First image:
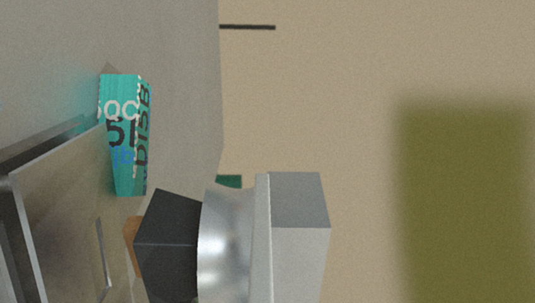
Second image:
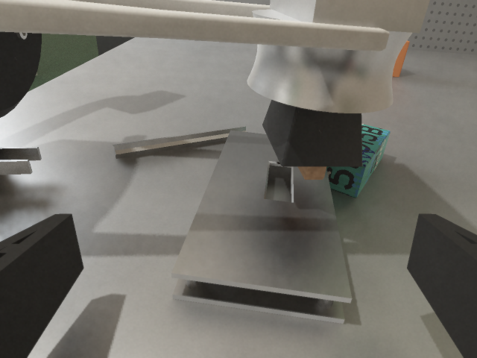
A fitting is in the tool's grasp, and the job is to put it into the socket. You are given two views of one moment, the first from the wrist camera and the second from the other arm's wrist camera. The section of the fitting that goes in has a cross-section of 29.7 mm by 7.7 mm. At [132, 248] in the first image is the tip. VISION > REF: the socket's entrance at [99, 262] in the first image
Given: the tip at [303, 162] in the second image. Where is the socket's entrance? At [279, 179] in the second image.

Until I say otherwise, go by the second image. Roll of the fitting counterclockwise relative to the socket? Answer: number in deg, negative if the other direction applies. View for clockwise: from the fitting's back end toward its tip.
+14

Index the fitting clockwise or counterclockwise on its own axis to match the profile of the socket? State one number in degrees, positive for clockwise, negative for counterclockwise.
+14

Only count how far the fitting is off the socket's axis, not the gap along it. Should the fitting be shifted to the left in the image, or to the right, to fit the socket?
It should be shifted to the left.

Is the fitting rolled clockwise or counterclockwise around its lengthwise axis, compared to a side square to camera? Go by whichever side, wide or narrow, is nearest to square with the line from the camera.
counterclockwise

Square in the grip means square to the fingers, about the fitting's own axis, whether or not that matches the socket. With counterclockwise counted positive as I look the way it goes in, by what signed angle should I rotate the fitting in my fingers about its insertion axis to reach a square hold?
-6°

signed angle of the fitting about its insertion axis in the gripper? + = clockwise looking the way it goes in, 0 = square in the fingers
-6°
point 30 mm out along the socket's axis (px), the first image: [176, 262]
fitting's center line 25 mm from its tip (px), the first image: [192, 248]
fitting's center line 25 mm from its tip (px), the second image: [314, 105]
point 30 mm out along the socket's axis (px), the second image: [289, 114]
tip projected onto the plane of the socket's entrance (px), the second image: [300, 181]
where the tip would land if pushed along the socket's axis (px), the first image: [109, 247]
